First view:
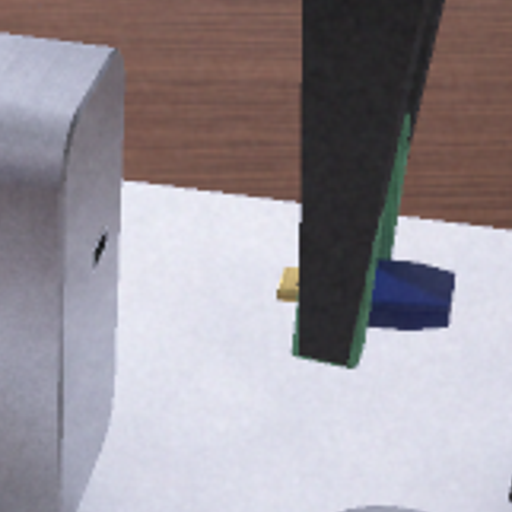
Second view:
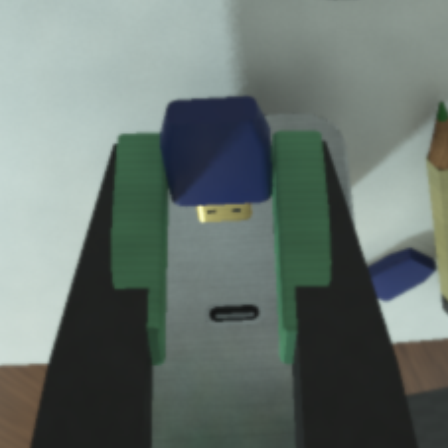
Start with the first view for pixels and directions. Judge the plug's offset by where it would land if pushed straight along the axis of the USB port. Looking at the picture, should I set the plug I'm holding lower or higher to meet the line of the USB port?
higher

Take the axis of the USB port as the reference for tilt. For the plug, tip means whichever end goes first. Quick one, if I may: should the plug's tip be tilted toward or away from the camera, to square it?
Toward

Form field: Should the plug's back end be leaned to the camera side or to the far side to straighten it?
The back end should be leaned 3° to the far side.

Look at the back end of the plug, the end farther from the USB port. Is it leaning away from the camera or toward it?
Toward it

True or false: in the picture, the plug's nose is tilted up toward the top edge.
False

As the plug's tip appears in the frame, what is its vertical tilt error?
Tip tilted down
